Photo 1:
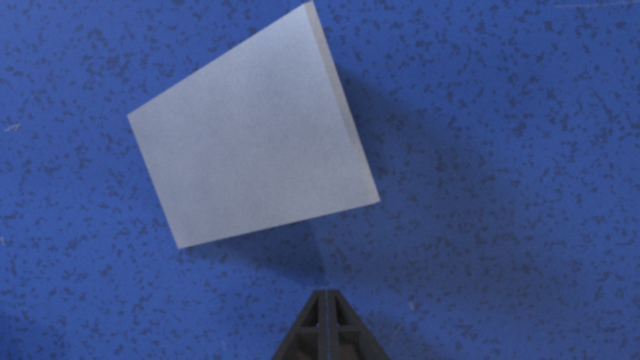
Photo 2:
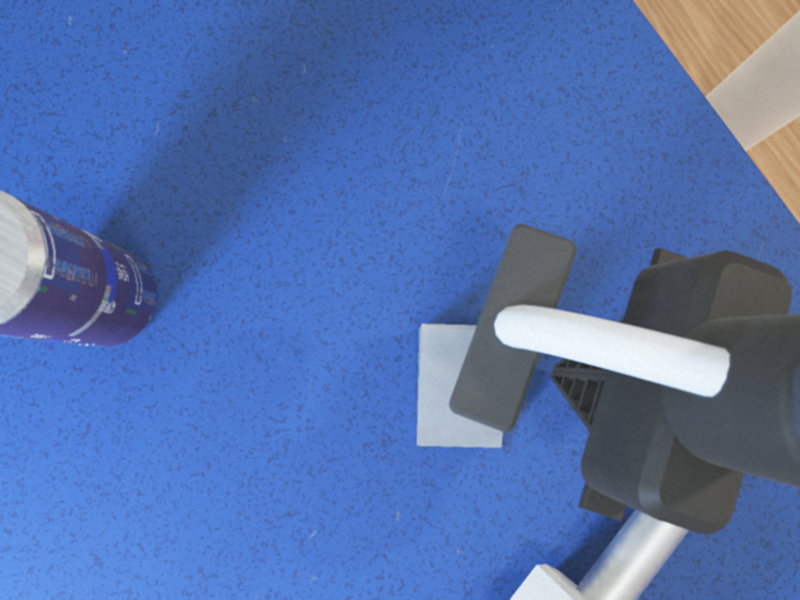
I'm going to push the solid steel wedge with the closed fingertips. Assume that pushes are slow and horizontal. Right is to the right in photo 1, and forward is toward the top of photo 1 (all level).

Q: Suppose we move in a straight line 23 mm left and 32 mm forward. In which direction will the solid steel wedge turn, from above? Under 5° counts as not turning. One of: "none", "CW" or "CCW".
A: CW

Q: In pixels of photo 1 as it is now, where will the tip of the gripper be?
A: (249, 194)

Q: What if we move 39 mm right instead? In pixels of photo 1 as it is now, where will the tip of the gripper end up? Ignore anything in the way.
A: (455, 301)

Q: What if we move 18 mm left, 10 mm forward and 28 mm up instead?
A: (249, 307)
